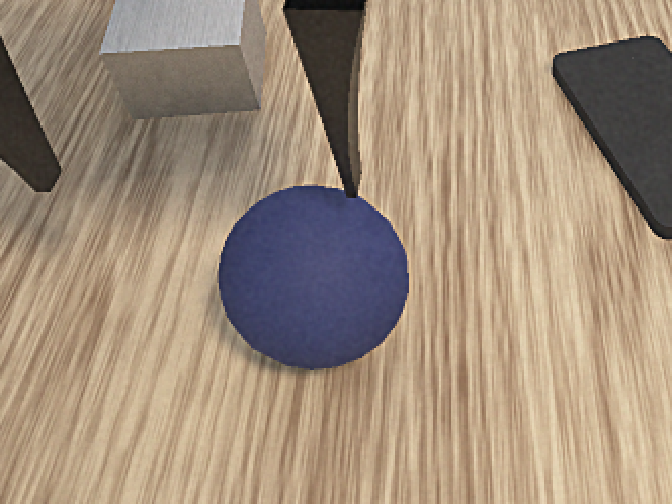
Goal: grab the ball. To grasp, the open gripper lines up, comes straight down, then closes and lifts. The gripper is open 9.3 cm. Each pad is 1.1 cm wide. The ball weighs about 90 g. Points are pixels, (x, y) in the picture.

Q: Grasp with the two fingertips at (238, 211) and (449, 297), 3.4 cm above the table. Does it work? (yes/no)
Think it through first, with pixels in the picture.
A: Way in: clear.
The fingers overlap it by 3.1 cm from their tips.
Width at the pads: 6.3 cm
Once gripped, the pads press on it about 20° from head-on.
Weight: about 90 g
Center of mass: (316, 277), 1.3 cm horizontally from the middle of where it's gripped
The pads can hold that.
Answer: yes
